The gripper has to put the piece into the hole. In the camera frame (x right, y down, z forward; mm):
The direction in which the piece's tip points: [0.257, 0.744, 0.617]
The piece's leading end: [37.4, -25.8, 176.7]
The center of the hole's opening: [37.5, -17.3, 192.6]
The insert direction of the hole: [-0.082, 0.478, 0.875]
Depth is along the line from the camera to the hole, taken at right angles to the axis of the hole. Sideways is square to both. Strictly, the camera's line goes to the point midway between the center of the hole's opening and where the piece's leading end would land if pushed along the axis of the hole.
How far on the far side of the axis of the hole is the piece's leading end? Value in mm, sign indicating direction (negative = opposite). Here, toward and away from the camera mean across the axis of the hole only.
-1

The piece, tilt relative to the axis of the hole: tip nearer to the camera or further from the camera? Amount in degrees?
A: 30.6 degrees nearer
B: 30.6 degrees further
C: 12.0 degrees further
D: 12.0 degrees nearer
D

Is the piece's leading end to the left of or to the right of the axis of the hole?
left

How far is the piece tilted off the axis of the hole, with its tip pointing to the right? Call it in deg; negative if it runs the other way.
26.7
